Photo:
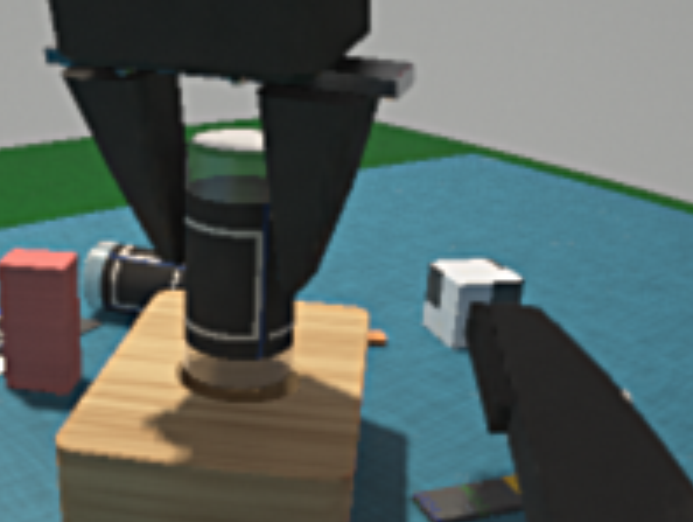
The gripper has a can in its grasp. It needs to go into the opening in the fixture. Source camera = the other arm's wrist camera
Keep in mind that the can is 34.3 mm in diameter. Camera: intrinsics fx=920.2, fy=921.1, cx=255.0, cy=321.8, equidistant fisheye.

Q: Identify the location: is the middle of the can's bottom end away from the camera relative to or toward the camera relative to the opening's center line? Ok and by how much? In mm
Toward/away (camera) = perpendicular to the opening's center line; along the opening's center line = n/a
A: Can't tell exactly from this view: probably between 10.0 mm toward and 1.0 mm away. A closer look or another angle would help.
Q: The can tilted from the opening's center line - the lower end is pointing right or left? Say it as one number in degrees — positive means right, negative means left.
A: 0
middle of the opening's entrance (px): (240, 372)
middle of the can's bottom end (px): (238, 369)
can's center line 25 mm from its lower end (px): (240, 295)
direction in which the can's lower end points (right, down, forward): [-0.04, 0.92, 0.38]
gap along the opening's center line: 1.7 mm
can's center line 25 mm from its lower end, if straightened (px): (240, 295)
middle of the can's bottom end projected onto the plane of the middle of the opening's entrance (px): (238, 374)
